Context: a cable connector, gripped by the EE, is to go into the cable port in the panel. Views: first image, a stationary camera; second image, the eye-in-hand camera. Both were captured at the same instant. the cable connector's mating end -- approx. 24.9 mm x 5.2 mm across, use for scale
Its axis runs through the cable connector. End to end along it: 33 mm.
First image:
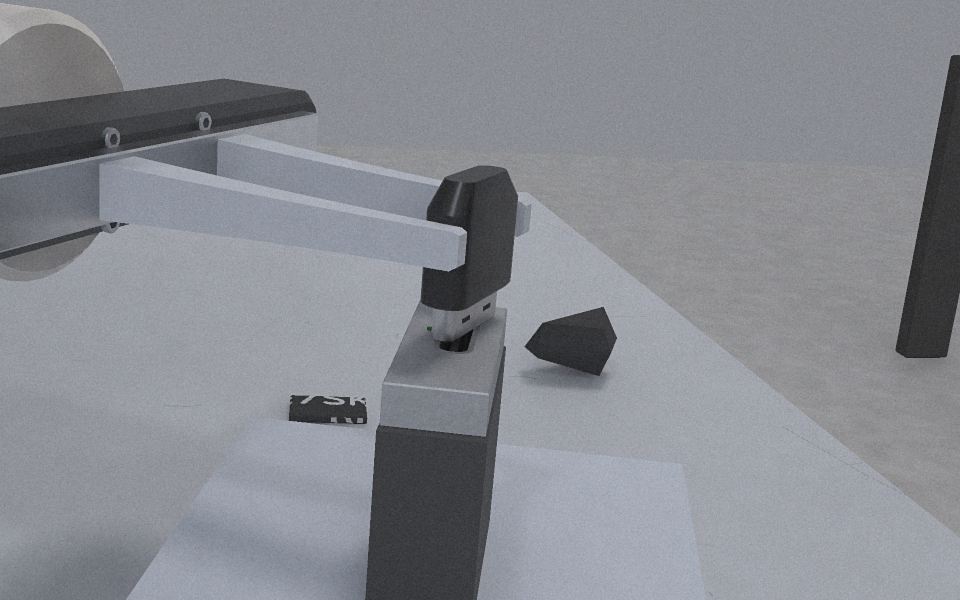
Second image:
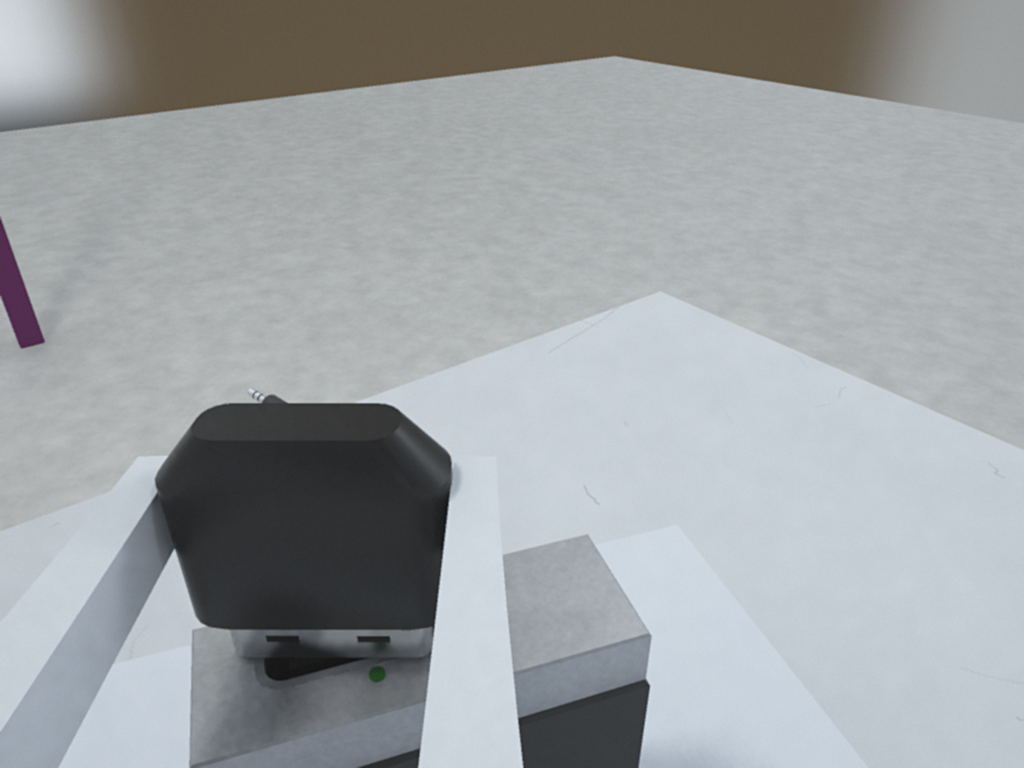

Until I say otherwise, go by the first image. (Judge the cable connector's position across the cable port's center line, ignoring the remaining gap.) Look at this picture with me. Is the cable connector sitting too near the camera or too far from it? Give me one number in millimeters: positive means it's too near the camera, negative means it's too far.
-3.9 mm

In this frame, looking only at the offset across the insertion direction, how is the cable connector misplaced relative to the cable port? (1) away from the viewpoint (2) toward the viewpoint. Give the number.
1

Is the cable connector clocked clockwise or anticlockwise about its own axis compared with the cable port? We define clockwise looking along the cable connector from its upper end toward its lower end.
clockwise

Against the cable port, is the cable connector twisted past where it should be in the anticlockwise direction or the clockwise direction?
clockwise
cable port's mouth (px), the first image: (458, 332)
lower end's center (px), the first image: (464, 326)
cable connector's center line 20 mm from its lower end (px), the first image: (471, 236)
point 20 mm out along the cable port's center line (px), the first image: (466, 241)
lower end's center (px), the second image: (336, 641)
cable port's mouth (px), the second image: (369, 638)
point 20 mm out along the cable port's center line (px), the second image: (351, 517)
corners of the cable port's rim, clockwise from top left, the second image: (262, 647), (460, 597), (472, 630), (265, 685)
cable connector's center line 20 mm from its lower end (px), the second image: (314, 519)
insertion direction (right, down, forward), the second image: [0.00, 0.86, 0.51]
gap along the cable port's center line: 0.2 mm
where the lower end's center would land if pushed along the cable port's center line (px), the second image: (336, 642)
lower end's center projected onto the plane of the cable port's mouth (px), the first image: (464, 327)

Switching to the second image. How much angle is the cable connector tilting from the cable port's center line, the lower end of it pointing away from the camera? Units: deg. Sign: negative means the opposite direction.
0

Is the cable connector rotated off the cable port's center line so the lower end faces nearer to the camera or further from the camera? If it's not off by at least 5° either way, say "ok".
ok
